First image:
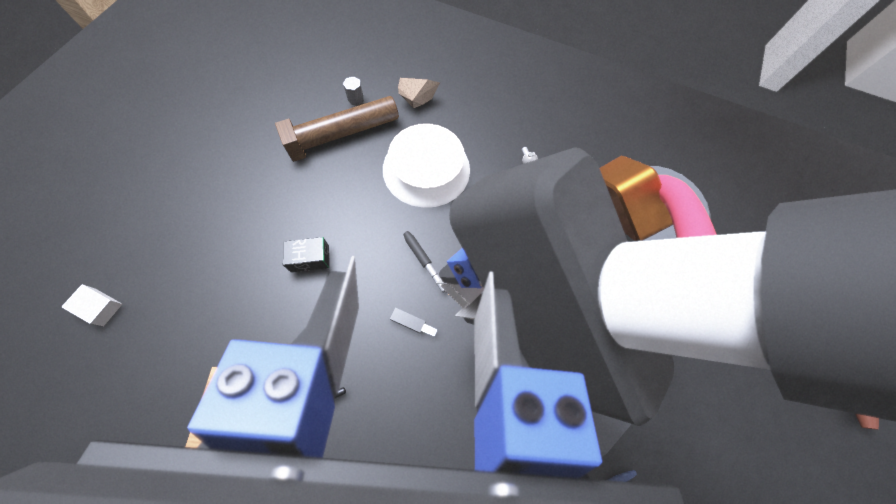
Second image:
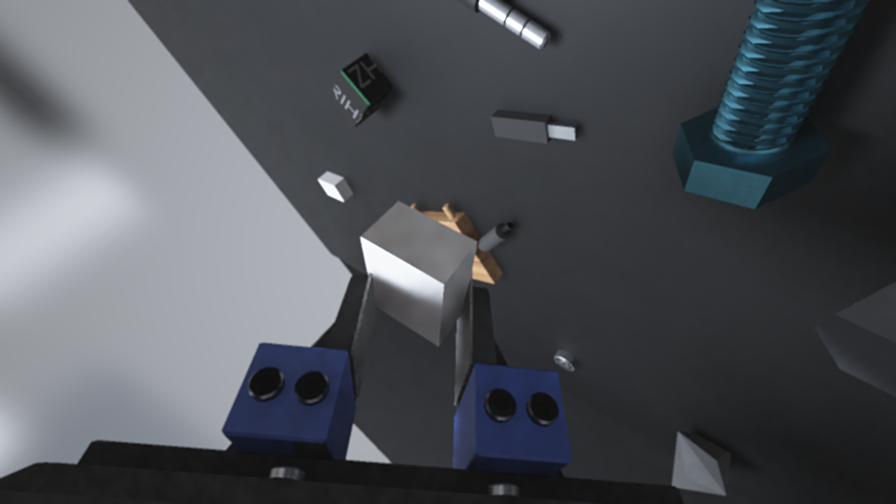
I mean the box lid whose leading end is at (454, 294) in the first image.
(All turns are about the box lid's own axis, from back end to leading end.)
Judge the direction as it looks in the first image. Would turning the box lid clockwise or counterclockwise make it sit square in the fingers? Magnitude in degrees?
clockwise, 30°
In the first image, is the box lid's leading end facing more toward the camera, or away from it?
toward
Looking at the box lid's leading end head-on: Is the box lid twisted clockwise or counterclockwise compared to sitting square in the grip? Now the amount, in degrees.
counterclockwise, 30°
